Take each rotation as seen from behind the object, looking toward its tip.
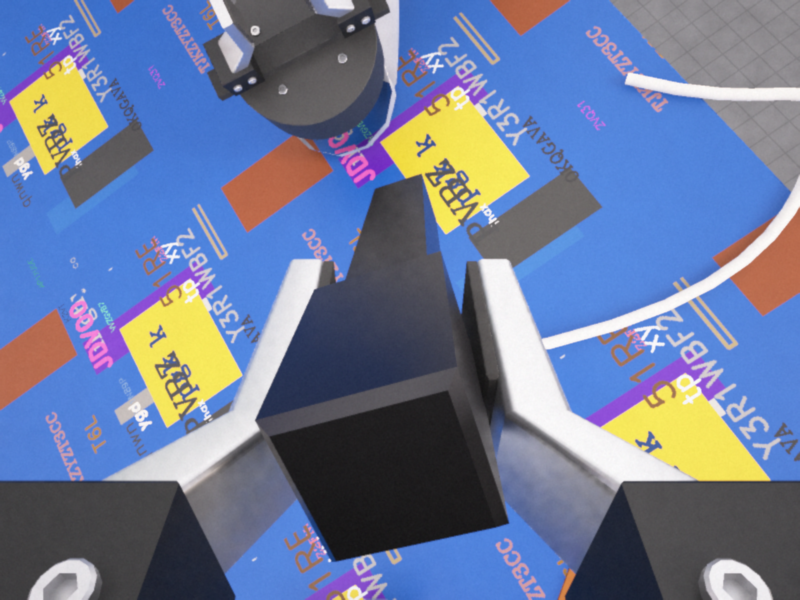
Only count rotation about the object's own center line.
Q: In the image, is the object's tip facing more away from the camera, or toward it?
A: Away

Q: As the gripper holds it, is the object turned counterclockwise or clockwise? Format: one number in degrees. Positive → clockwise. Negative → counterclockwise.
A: -18

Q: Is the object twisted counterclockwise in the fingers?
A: Yes
